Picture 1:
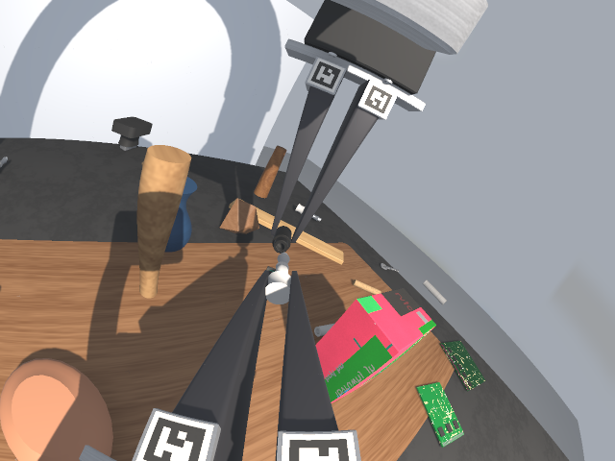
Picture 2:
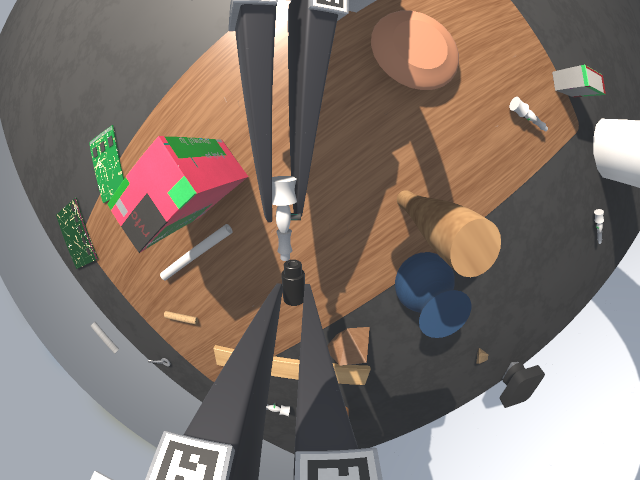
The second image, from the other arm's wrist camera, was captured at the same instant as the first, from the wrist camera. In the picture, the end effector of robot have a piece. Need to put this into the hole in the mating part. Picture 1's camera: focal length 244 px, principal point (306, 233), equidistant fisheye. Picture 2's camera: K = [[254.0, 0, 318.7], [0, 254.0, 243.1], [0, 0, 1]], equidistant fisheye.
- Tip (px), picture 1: (284, 255)
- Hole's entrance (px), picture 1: (280, 247)
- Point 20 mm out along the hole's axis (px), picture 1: (277, 261)
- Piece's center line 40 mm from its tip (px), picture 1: (278, 289)
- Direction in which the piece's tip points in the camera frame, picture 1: [-0.01, -0.36, 0.93]
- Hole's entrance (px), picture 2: (292, 263)
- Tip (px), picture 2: (285, 258)
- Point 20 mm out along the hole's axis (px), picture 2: (291, 228)
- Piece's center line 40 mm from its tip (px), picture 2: (282, 185)
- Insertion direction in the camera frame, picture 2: [-0.02, 0.89, 0.45]
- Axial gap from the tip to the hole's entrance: 0.2 mm
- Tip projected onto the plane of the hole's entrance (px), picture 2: (285, 258)
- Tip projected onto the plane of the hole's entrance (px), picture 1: (284, 255)
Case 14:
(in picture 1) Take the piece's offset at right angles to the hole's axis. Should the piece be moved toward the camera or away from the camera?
toward the camera
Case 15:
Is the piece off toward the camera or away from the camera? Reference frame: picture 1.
away from the camera
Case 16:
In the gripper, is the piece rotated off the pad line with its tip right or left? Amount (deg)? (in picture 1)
0 deg
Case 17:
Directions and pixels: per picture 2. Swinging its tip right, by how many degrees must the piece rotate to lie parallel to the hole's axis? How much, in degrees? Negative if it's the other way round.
0
